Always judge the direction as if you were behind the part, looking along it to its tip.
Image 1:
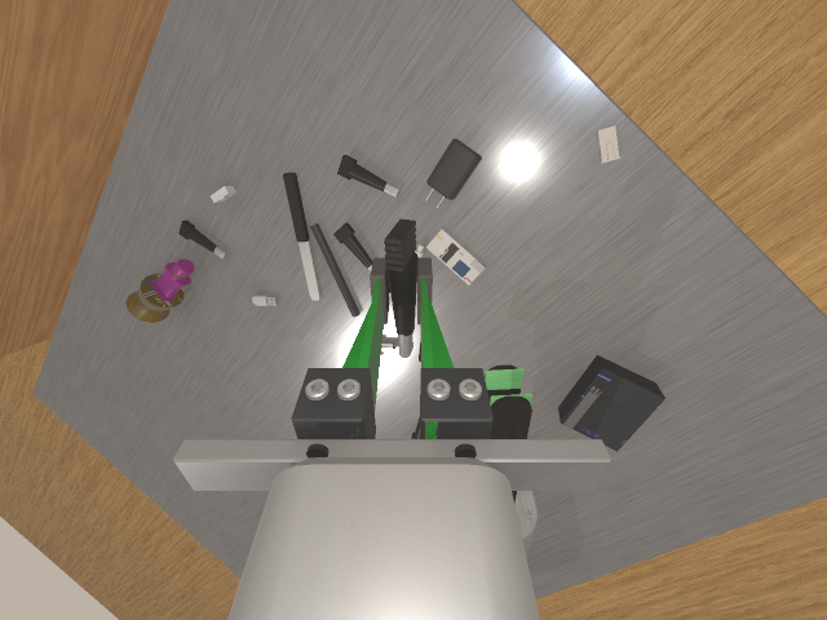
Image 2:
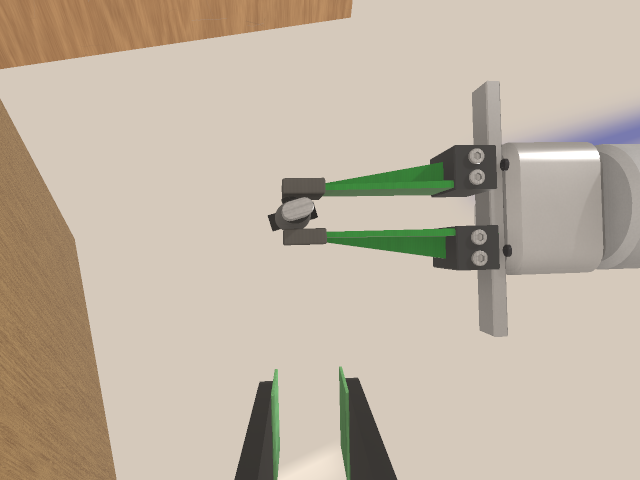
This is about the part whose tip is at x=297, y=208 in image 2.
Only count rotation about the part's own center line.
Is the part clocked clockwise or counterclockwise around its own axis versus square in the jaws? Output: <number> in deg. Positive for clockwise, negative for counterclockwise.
16
